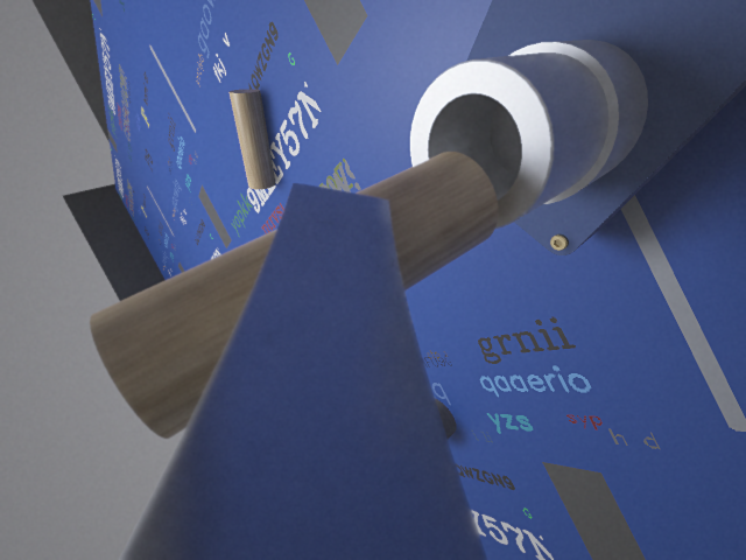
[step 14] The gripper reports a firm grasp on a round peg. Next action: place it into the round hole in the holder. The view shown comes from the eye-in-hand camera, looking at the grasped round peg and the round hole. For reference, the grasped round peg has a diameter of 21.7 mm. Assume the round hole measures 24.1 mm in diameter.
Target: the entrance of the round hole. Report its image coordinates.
(470, 153)
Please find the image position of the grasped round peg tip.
(458, 200)
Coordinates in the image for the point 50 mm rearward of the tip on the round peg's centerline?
(252, 311)
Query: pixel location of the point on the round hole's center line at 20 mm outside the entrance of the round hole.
(410, 174)
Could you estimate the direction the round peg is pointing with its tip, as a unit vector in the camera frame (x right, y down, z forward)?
[0.80, -0.47, 0.38]
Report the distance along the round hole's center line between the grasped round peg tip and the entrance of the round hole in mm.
5.0 mm
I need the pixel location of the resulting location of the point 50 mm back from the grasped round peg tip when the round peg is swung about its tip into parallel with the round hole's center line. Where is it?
(258, 293)
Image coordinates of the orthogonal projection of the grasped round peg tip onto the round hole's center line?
(456, 158)
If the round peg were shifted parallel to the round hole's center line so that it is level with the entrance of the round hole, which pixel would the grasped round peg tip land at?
(471, 194)
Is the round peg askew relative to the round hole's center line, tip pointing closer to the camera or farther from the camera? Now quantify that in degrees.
Closer, 11°
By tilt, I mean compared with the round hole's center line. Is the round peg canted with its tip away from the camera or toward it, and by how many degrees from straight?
Tip toward the camera, 11°
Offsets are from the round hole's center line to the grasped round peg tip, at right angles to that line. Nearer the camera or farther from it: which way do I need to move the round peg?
Nearer the camera.
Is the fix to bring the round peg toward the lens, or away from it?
Toward the lens, 3.2 mm.
